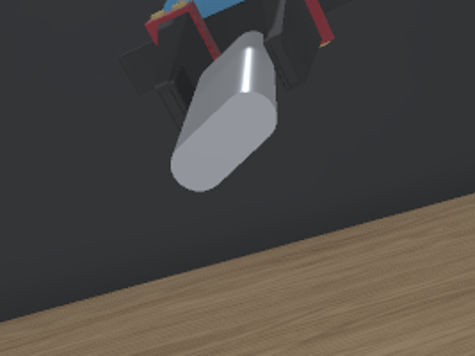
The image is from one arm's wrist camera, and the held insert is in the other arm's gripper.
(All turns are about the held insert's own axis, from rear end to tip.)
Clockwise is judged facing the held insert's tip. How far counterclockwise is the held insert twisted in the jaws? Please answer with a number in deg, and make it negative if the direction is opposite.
19
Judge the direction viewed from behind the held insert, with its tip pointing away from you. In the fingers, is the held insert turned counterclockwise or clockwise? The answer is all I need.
Clockwise
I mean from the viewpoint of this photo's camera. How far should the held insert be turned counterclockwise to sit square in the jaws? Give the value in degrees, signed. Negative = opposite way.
-19
